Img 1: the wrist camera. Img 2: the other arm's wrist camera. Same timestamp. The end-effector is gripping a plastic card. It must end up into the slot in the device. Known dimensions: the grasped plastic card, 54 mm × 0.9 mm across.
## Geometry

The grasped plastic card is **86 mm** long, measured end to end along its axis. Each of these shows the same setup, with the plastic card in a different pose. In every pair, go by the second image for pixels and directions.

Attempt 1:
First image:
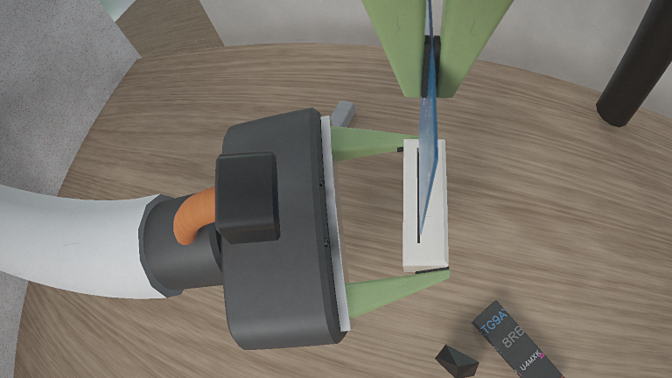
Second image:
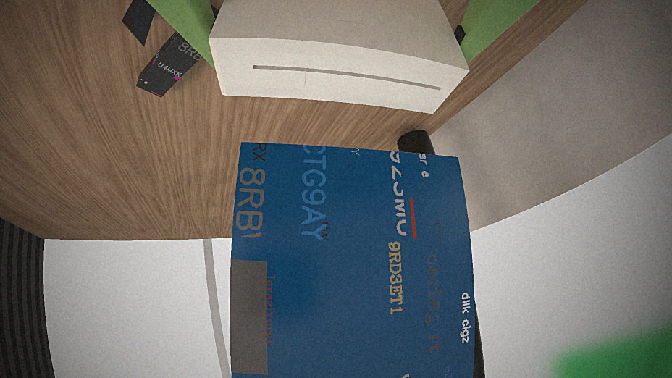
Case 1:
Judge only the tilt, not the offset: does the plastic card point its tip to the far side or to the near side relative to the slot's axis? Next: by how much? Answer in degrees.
0°
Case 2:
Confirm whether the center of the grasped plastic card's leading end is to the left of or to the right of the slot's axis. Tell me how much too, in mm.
0.0 mm
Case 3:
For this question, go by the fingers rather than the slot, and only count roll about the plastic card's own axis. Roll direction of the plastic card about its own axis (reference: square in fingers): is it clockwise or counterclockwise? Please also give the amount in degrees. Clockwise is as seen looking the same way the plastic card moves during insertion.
0°
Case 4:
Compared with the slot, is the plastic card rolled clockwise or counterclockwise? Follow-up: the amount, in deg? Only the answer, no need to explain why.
0°
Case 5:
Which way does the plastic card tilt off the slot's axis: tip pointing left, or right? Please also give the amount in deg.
0°
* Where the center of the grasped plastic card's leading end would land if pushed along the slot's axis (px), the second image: (354, 74)
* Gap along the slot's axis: 22.7 mm

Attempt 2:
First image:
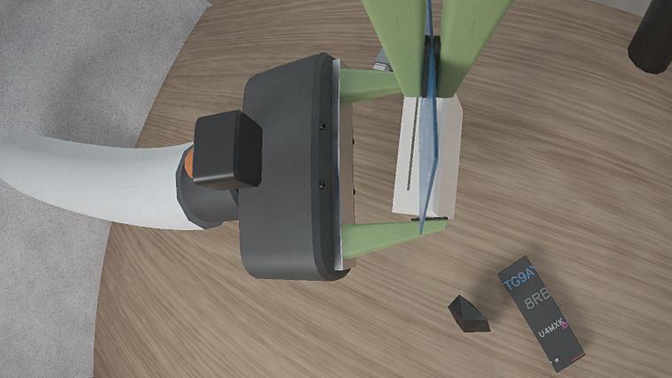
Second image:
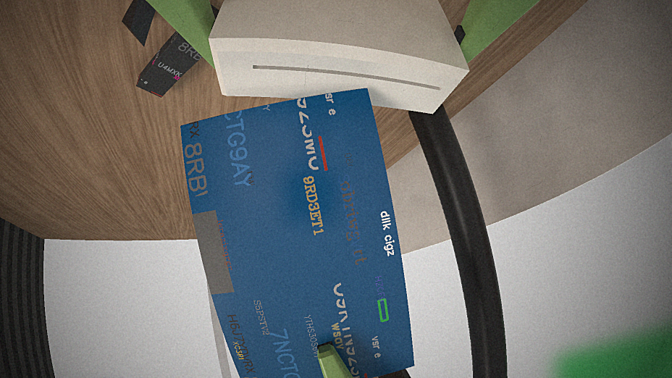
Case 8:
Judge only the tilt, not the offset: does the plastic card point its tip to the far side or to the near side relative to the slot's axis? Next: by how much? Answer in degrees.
Near side, 17°
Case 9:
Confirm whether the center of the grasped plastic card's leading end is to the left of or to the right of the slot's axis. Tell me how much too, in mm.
Left, 22.5 mm
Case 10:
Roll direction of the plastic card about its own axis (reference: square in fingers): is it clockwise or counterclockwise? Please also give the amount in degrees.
0°
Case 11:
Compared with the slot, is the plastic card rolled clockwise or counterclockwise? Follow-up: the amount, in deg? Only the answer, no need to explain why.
Counterclockwise, 7°
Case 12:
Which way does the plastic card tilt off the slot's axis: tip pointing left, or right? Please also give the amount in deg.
Left, 11°
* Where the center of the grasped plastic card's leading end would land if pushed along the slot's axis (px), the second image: (273, 85)
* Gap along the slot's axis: 6.7 mm

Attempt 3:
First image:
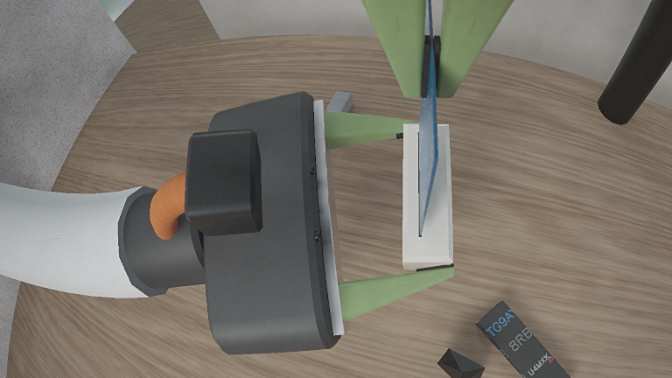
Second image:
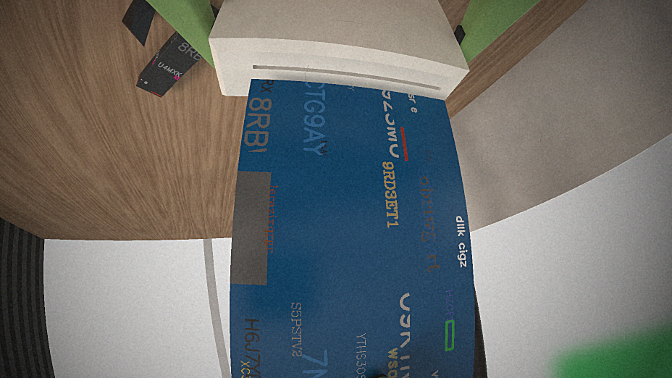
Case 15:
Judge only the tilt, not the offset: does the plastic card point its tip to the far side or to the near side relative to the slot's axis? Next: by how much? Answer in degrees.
0°
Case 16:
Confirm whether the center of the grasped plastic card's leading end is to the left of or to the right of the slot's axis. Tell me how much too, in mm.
0.0 mm
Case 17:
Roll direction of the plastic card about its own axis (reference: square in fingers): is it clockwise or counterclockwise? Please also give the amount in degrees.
0°
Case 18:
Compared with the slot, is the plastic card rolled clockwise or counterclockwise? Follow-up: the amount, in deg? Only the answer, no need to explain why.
0°
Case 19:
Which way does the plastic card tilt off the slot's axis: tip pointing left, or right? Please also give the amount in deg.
0°
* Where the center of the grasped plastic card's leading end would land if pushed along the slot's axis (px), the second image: (354, 74)
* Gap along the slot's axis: 4.3 mm

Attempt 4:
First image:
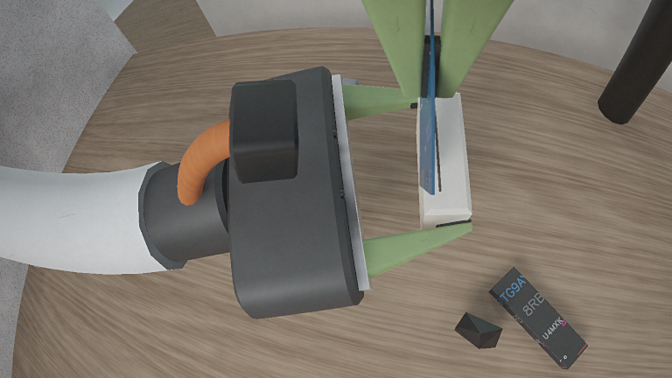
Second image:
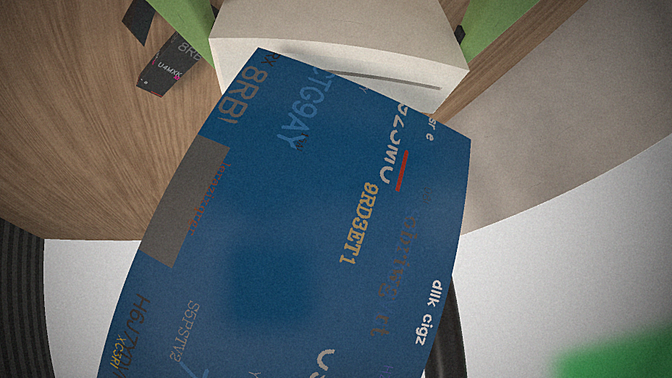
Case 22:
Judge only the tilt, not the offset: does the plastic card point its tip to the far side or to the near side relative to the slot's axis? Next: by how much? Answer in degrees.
Far side, 8°
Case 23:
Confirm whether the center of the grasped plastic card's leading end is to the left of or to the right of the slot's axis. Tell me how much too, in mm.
Right, 3.3 mm
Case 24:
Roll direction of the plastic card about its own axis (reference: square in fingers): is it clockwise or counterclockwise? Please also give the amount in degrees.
0°
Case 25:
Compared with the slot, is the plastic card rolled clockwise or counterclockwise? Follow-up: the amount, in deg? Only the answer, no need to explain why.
Clockwise, 2°
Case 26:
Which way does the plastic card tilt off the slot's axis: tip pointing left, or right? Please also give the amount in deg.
Right, 19°
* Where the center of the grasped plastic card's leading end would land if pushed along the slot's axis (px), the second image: (364, 51)
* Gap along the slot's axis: 12.4 mm
